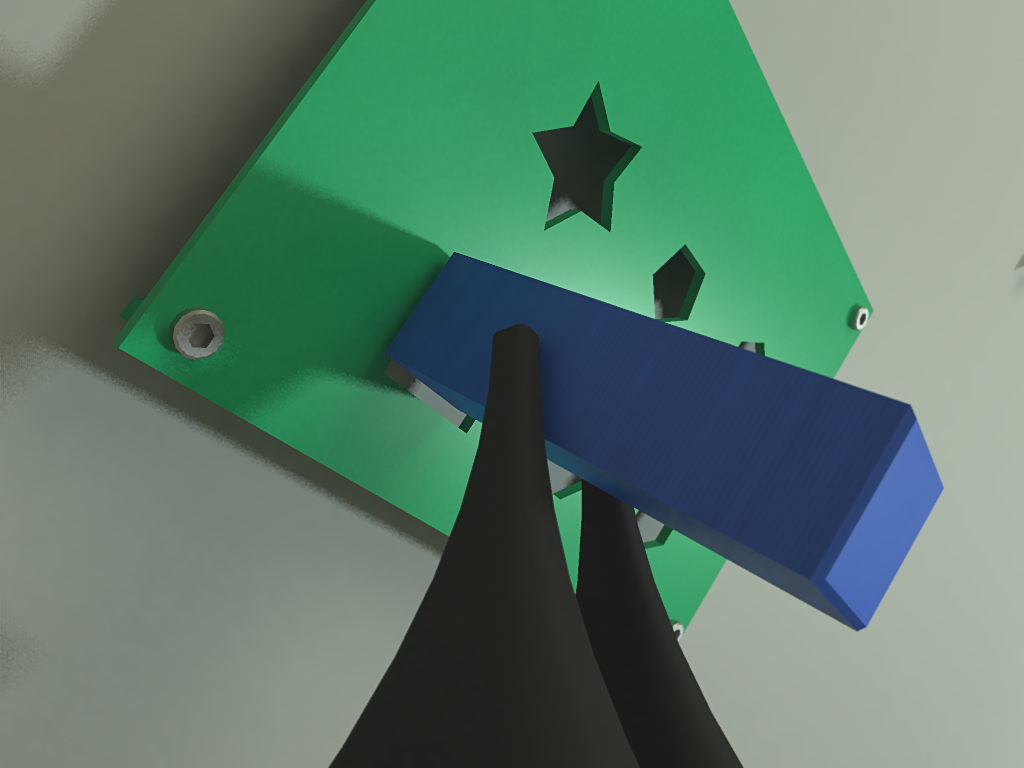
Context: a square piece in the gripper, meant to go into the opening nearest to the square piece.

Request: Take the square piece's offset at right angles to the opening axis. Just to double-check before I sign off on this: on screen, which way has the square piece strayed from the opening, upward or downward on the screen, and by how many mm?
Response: Upward, 2 mm
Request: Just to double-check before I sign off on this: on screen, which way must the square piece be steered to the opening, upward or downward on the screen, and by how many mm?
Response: Downward, 2 mm
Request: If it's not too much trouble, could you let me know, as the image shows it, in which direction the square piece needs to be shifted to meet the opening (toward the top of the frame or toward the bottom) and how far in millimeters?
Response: Toward the bottom of the frame, 2 mm
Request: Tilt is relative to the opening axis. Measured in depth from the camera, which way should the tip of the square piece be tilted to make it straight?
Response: Away from the camera
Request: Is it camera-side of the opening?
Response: Yes.
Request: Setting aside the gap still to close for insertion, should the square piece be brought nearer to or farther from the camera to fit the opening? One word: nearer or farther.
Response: farther
